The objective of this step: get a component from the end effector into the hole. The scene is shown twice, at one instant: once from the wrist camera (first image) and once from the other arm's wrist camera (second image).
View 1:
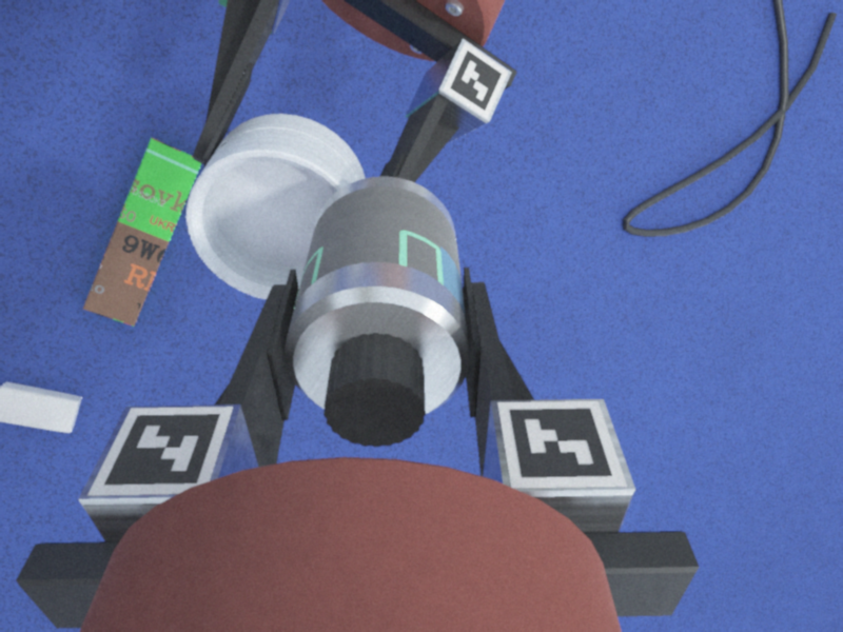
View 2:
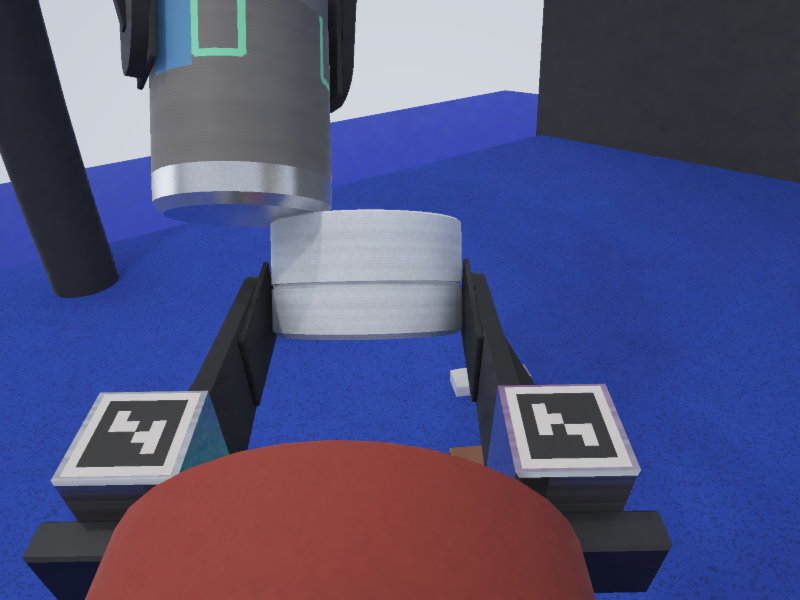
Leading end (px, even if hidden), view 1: (385, 238)
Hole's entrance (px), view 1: (275, 233)
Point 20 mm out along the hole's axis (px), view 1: (259, 277)
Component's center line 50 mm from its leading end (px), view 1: (377, 369)
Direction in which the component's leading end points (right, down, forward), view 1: [-0.02, -0.62, 0.78]
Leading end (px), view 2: (245, 217)
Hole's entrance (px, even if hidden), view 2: (366, 224)
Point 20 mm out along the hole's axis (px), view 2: (365, 140)
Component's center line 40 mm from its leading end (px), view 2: (241, 28)
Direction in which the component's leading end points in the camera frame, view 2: [0.02, 1.00, 0.01]
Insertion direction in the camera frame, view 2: [0.02, 1.00, 0.01]
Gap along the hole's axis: 0.1 mm
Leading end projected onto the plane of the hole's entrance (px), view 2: (245, 217)
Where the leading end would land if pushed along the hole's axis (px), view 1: (385, 237)

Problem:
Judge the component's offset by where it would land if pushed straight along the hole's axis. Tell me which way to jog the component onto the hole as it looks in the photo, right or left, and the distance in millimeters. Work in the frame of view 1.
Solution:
Left, 27.9 millimeters

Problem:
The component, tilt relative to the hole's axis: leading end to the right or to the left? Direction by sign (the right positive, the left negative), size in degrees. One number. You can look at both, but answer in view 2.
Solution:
0

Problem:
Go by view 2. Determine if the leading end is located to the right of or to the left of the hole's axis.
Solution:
Left

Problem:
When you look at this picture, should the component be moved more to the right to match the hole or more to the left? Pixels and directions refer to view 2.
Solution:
right

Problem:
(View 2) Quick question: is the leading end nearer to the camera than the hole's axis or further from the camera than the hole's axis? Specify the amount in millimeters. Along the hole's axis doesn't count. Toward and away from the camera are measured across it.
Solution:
Nearer, 9.7 mm
